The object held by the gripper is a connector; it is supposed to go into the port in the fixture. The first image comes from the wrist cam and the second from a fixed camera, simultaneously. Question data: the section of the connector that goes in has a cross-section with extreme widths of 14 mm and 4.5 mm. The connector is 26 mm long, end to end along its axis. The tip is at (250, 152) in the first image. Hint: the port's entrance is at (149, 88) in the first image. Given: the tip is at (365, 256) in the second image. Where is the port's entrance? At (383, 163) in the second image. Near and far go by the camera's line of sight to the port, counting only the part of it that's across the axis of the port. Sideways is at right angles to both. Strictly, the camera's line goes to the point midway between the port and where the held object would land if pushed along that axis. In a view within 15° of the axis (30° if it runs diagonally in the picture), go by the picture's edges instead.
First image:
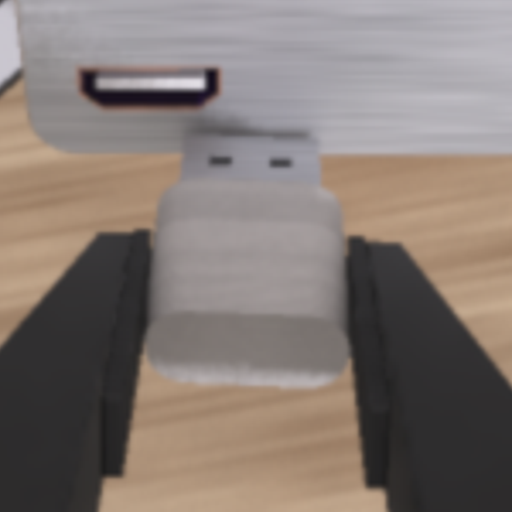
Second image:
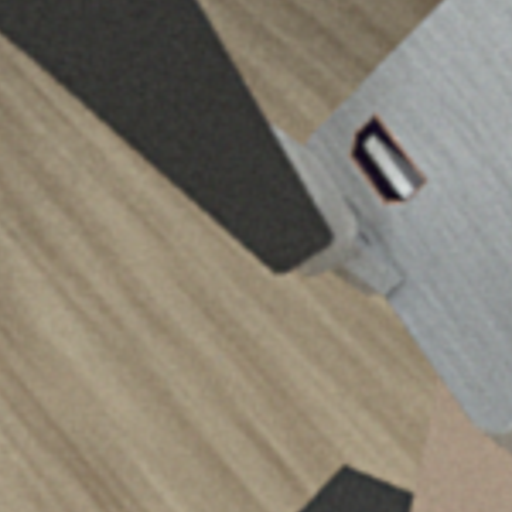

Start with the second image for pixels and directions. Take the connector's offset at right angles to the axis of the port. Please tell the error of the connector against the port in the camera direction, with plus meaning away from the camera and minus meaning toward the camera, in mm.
-9 mm

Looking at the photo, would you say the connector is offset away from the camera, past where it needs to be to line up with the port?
No

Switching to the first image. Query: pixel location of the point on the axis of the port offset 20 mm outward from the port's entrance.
(130, 222)

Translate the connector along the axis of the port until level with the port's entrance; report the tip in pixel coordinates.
(251, 146)

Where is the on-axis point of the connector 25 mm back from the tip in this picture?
(246, 338)

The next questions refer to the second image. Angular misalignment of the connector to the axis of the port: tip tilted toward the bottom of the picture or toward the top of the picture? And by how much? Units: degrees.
0°

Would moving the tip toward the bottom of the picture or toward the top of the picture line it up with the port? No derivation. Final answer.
Up

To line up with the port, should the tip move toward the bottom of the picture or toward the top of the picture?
Up

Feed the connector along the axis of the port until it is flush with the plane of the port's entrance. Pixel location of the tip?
(372, 260)

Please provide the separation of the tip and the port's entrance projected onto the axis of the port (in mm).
1 mm

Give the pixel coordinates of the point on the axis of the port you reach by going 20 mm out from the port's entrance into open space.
(264, 73)

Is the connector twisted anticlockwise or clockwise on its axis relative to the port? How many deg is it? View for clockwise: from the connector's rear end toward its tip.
Clockwise, 2°

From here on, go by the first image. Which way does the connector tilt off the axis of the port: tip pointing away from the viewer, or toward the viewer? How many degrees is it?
0°
